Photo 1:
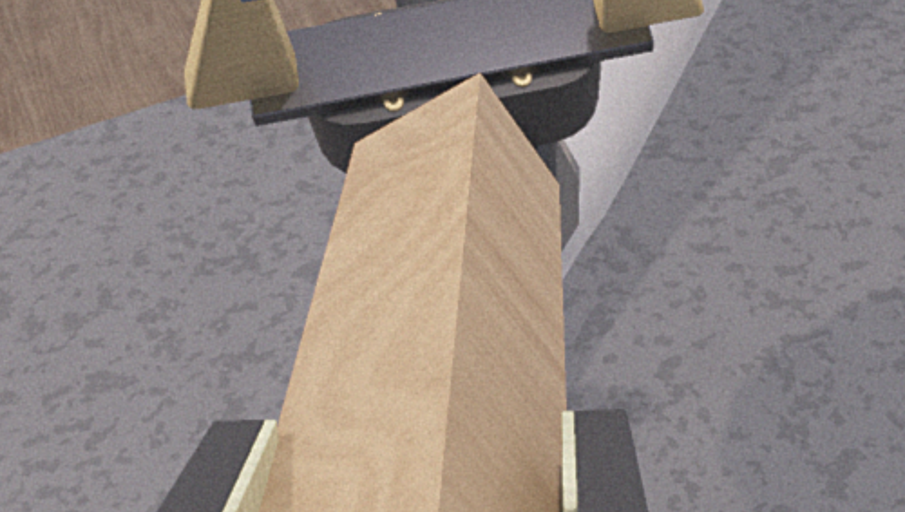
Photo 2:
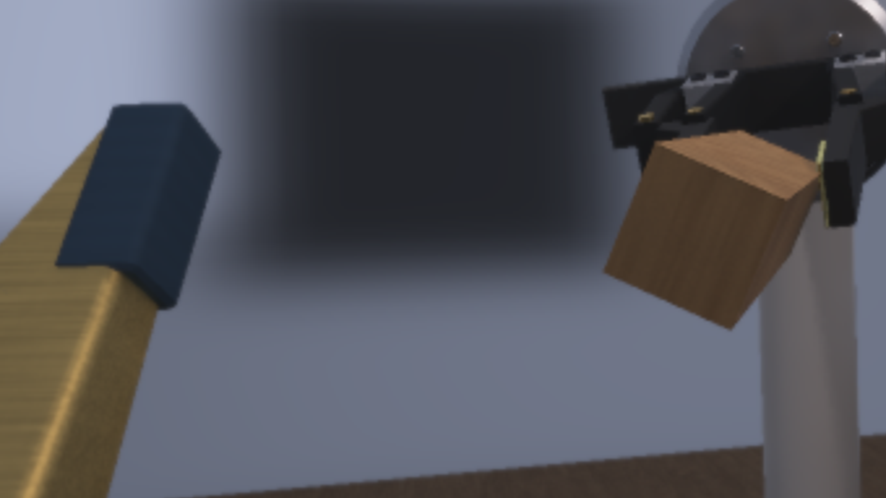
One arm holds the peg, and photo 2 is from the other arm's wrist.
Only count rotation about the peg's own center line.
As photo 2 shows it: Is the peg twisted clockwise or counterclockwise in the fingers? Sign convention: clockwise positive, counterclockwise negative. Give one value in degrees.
29.8

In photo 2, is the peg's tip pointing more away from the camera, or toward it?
toward

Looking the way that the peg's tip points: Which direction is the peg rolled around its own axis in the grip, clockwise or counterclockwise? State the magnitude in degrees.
29.8 degrees counterclockwise
